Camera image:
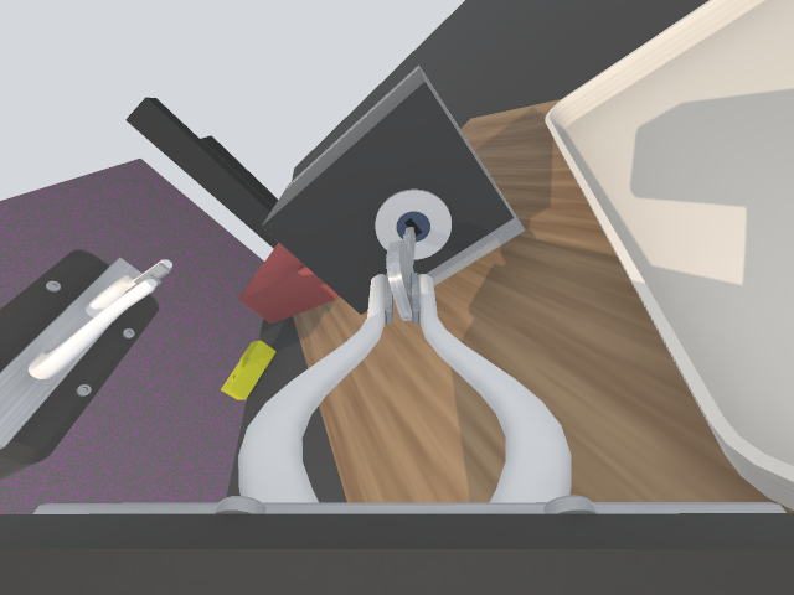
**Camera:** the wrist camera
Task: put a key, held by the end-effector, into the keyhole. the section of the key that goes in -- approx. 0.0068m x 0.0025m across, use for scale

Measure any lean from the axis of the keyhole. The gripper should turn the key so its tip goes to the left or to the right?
So the tip goes to the left.

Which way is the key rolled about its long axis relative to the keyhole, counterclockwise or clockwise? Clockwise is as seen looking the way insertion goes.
Clockwise

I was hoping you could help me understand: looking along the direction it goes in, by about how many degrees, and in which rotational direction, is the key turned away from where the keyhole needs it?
23° clockwise

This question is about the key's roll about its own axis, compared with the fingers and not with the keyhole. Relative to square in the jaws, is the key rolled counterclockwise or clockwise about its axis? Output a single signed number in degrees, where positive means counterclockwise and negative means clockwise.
15

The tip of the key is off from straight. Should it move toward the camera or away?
toward
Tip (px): (410, 229)
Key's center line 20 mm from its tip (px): (407, 252)
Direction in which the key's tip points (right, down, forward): [0.08, -0.53, 0.84]
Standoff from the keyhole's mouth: 0 mm
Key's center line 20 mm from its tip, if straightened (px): (411, 257)
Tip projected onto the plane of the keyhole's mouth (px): (410, 229)
